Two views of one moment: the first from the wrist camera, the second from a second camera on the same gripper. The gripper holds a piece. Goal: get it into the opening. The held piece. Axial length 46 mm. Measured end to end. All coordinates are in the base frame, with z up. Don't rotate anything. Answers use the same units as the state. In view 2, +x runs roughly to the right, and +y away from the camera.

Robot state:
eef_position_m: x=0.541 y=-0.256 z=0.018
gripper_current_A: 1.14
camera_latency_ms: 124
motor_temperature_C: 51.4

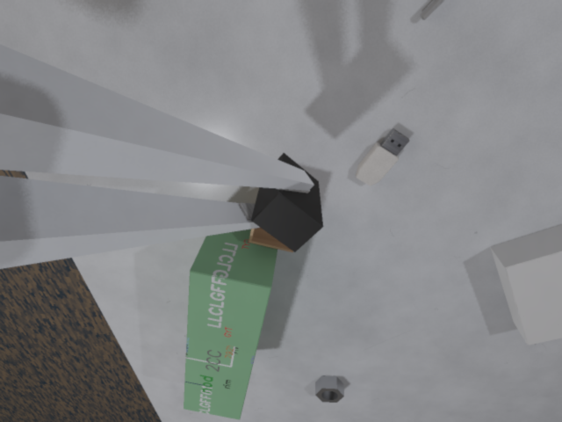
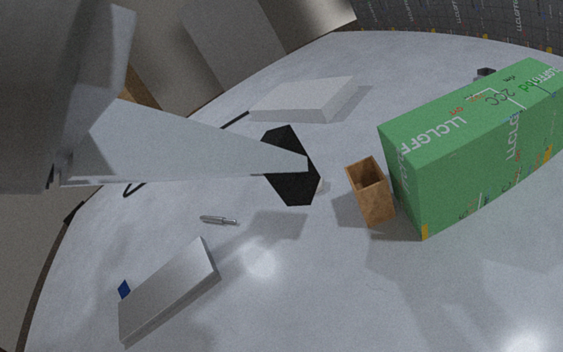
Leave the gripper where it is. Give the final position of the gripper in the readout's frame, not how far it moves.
x=0.541 y=-0.256 z=0.018
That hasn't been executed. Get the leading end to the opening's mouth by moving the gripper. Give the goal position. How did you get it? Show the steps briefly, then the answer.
Now at x=0.541 y=-0.256 z=0.018
Move by x=0.042 y=0.000 z=-0.005
x: 0.541 + 0.042 = 0.583
y: -0.256 + 0.000 = -0.256
z: 0.018 - 0.005 = 0.013
=> x=0.583 y=-0.256 z=0.013
